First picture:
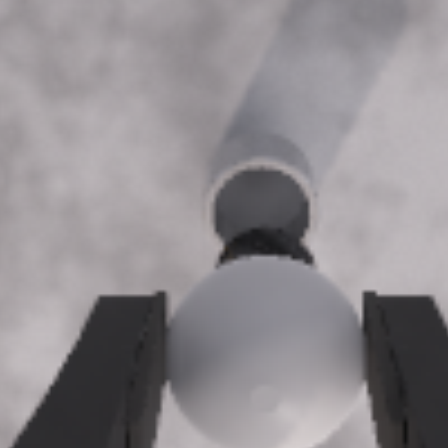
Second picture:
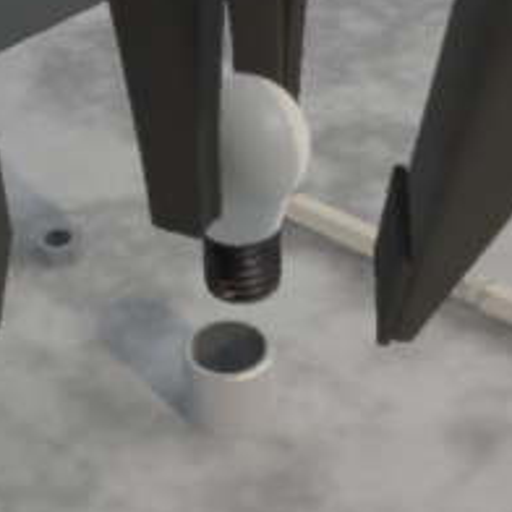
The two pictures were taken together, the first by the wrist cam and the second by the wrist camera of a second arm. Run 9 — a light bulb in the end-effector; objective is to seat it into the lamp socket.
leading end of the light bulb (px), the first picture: (265, 273)
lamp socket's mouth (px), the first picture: (261, 214)
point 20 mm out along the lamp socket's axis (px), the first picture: (263, 257)
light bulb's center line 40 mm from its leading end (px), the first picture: (265, 397)
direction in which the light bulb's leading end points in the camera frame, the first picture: [-0.08, -0.27, 0.96]
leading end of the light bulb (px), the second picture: (242, 280)
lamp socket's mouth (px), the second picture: (227, 346)
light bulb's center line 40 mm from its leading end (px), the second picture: (235, 87)
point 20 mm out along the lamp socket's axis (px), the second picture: (224, 264)
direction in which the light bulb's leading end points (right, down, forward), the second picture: [0.07, 0.73, 0.68]
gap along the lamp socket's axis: 17 mm
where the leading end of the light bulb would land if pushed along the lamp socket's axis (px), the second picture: (244, 350)
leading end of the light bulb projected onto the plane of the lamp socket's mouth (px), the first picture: (263, 236)

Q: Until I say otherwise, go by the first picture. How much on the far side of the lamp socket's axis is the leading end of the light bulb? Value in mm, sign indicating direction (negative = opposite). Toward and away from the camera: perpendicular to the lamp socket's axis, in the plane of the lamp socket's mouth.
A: 3

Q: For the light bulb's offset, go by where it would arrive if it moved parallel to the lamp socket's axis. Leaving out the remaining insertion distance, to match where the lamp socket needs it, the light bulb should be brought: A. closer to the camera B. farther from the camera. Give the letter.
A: A

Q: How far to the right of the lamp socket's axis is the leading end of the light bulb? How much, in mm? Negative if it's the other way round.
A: 0

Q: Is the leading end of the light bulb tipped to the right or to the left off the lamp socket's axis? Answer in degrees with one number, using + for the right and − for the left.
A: 1
